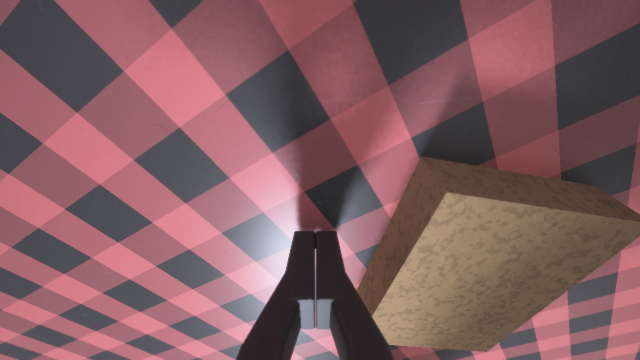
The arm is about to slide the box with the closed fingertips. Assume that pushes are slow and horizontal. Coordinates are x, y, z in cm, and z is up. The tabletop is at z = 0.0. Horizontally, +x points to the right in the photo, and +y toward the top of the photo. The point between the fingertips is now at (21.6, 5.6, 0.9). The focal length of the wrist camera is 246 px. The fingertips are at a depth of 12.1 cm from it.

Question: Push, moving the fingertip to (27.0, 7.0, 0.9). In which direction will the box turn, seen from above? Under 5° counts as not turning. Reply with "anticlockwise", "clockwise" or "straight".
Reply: clockwise

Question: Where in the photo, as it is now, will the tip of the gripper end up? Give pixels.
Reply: (432, 224)

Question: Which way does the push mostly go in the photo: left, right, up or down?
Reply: right
